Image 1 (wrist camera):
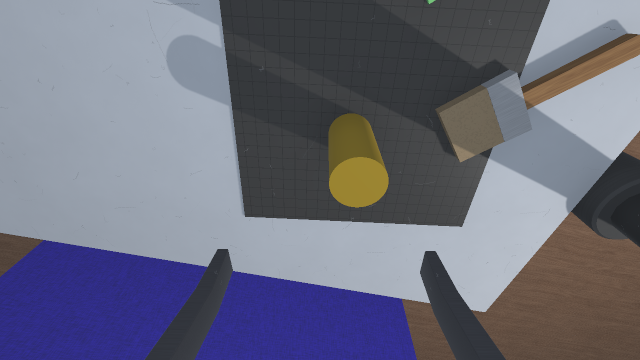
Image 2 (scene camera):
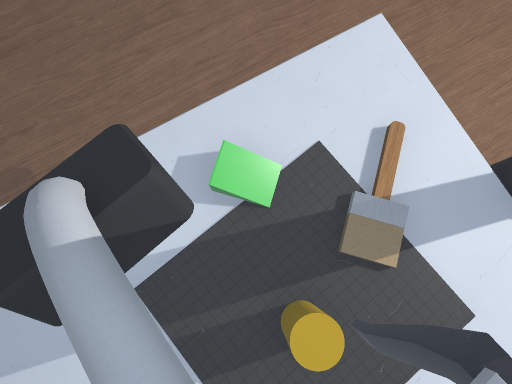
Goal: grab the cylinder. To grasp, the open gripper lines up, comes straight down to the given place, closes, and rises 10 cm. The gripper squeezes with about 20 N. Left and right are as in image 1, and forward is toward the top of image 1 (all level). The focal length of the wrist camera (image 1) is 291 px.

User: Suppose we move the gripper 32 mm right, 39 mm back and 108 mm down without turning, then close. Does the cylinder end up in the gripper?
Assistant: No.

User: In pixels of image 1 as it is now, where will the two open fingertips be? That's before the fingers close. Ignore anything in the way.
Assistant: [308, 199] and [416, 200]

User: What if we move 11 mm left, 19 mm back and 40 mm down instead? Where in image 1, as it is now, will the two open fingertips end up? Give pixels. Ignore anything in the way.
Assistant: [235, 233] and [382, 234]

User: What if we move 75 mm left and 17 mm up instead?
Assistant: [56, 285] and [264, 288]

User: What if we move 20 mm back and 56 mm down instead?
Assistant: [257, 219] and [394, 220]

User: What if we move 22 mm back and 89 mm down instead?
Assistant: [266, 195] and [385, 196]
